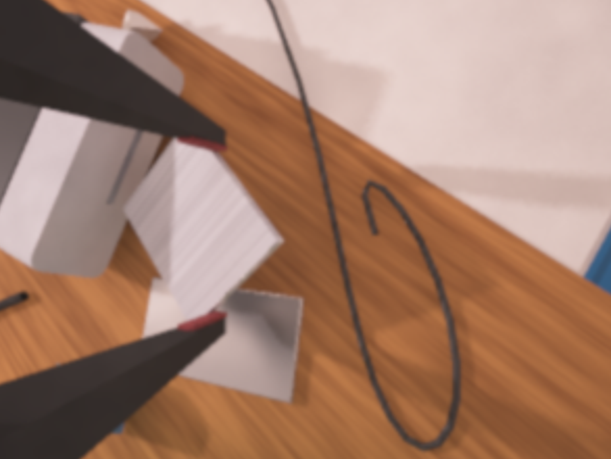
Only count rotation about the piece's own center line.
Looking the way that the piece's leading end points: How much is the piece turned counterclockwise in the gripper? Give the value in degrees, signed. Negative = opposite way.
-3
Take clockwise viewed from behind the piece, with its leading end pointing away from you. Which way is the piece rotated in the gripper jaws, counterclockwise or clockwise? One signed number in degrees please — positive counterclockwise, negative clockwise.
-3
